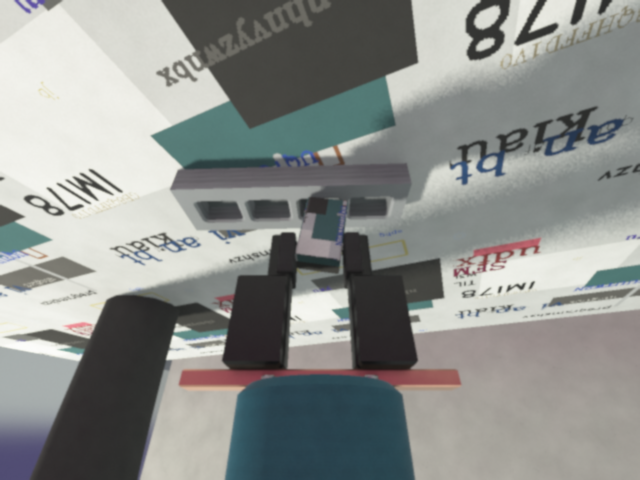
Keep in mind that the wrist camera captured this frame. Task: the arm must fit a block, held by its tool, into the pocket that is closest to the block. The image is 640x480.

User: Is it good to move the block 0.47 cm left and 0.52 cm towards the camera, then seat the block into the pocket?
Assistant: Not yet. That move goes the wrong way. Tilt the block's back end 9 degrees right, pivoting on its tip. Roll it 2 degrees counterclockwise, as seen from its back end. Move the block 0.47 cm left and 0.52 cm away from the camera. Then push it straight in.
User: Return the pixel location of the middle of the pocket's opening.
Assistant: (319, 209)
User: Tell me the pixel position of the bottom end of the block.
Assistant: (327, 207)
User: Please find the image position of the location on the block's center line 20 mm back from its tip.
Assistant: (322, 237)
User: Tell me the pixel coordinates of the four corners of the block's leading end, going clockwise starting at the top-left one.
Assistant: (307, 196), (348, 200), (346, 218), (308, 214)
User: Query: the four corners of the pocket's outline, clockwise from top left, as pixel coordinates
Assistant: (297, 200), (340, 199), (339, 218), (300, 219)
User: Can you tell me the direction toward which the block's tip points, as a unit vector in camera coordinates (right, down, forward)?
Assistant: [0.15, -0.83, 0.54]
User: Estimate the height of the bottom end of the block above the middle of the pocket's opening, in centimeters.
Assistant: 0.30
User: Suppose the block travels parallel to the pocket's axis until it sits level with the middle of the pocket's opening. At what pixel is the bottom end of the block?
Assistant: (327, 203)
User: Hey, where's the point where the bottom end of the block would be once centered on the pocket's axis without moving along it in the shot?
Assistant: (319, 213)
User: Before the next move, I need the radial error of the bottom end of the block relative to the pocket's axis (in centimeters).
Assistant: 0.70
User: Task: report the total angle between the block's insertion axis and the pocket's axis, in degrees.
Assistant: 9
